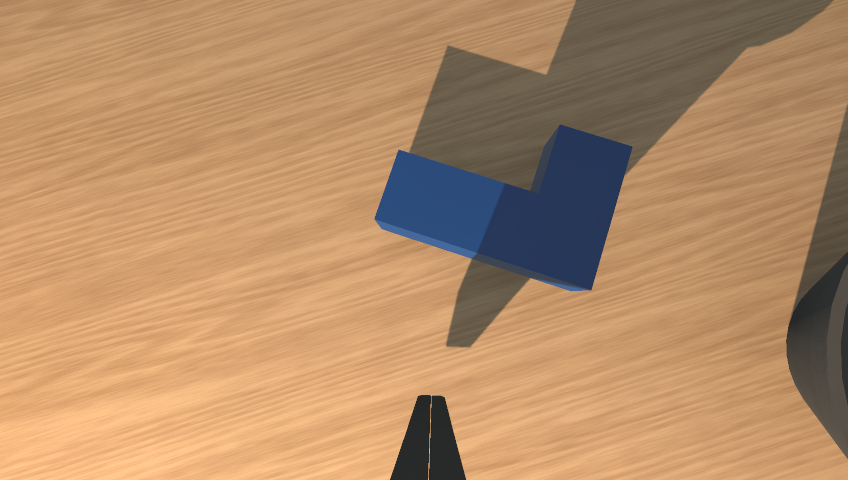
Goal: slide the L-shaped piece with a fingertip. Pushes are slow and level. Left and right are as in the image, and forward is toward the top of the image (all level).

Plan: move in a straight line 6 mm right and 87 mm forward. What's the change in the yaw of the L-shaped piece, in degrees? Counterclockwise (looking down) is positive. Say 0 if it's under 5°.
-43

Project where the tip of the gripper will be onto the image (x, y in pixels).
(449, 146)

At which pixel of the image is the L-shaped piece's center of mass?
(510, 212)
